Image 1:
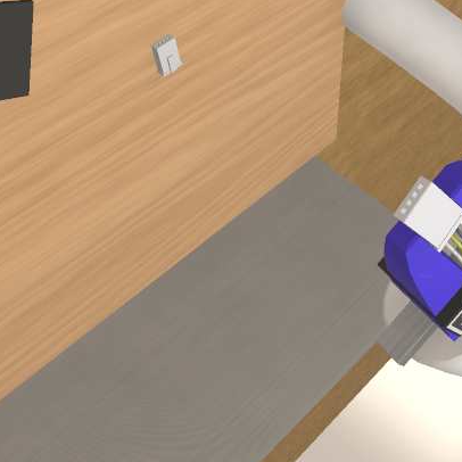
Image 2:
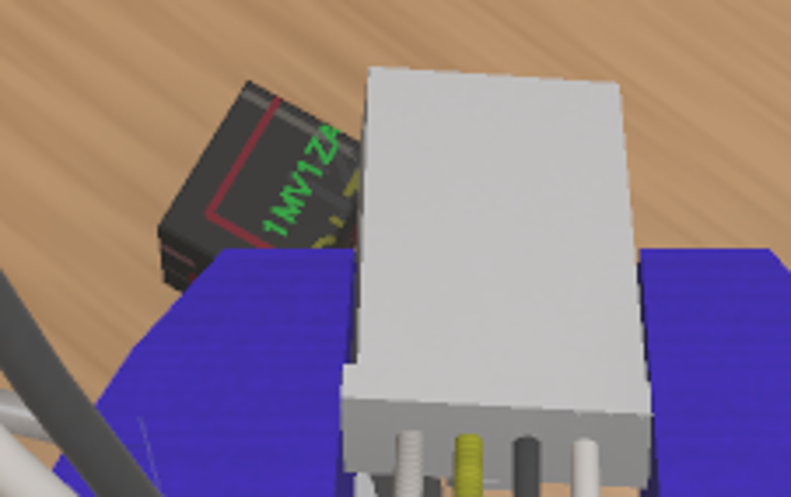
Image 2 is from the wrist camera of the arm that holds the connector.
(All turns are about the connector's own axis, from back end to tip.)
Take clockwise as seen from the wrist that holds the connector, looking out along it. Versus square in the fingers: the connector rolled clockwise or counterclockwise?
clockwise

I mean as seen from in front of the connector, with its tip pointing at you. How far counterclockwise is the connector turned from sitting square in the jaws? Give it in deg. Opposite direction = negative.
+6.6

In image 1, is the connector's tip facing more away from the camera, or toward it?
toward

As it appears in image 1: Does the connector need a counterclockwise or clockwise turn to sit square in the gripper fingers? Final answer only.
clockwise
